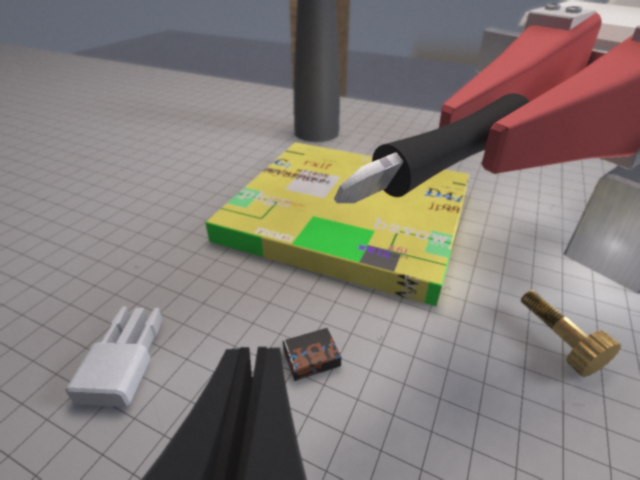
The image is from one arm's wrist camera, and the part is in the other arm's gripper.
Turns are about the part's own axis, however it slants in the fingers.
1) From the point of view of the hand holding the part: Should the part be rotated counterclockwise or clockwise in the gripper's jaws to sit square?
Clockwise
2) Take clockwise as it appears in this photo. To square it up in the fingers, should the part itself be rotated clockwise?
No
